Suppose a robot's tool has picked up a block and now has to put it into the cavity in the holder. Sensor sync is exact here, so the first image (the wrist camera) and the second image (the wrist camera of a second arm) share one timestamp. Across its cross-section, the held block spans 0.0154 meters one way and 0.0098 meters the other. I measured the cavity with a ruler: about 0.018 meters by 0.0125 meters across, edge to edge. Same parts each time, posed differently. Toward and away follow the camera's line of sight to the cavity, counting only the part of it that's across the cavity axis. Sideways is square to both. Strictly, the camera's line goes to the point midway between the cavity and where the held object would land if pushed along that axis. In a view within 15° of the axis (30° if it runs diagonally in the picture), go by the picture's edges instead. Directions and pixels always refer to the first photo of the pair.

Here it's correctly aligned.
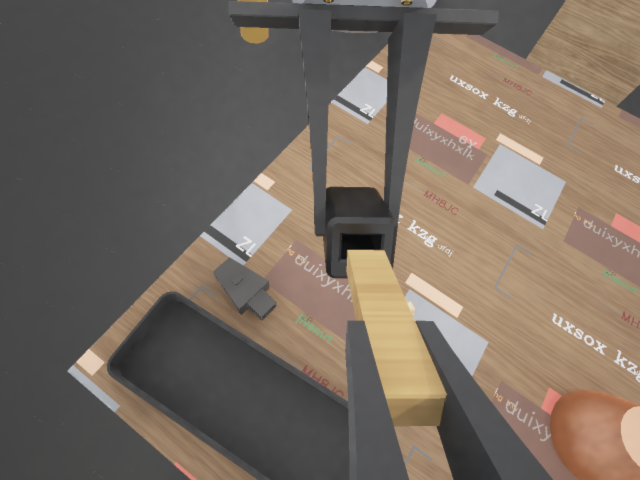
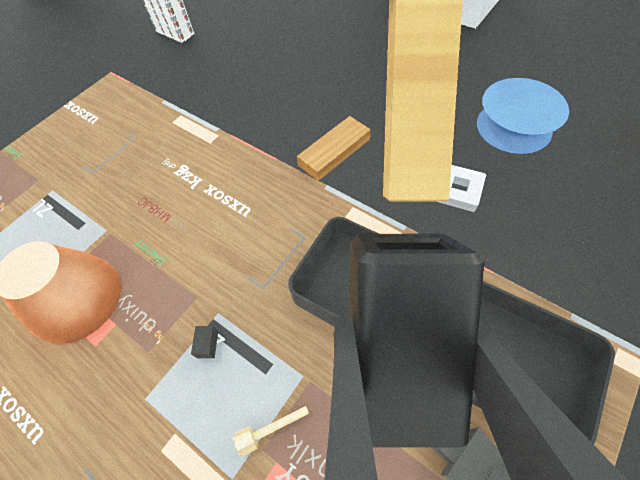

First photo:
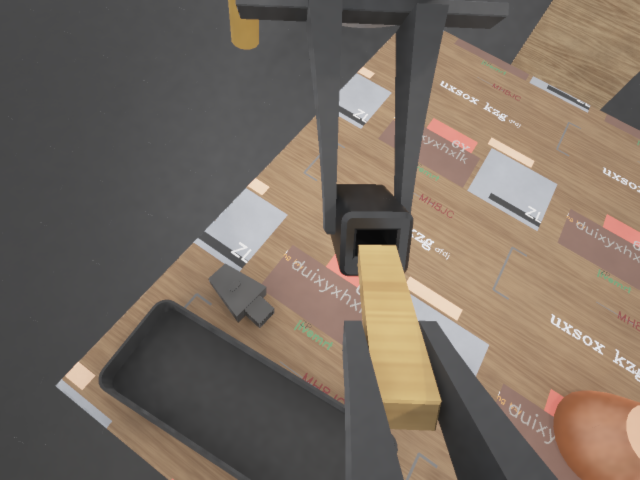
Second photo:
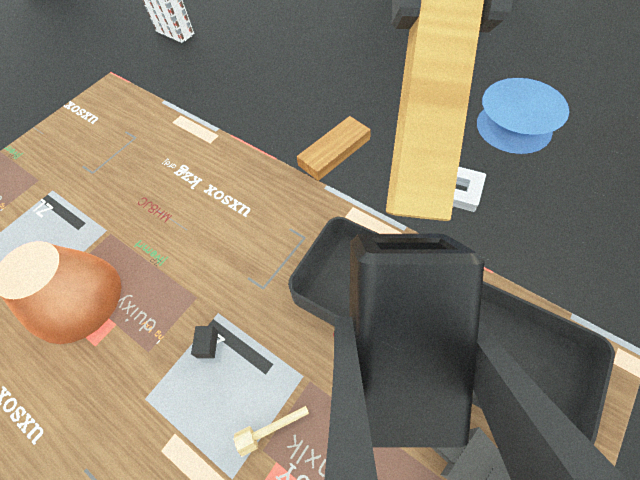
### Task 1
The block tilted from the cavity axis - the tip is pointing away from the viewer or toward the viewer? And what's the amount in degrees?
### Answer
toward, 1 deg
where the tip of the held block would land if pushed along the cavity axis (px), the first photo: (373, 248)
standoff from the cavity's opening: 7.0 mm

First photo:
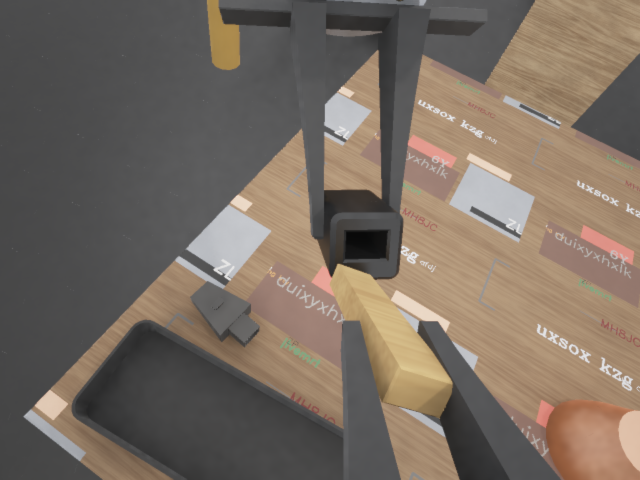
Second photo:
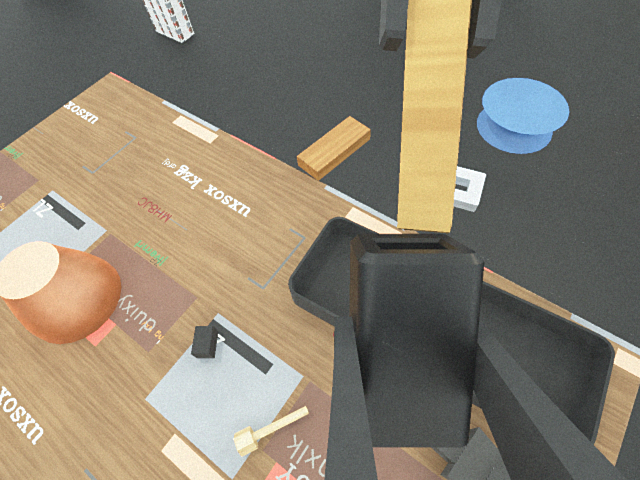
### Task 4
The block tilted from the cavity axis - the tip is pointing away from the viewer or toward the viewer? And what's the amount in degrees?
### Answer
away, 4 deg
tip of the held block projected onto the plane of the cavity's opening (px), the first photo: (348, 277)
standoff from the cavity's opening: 1.9 mm
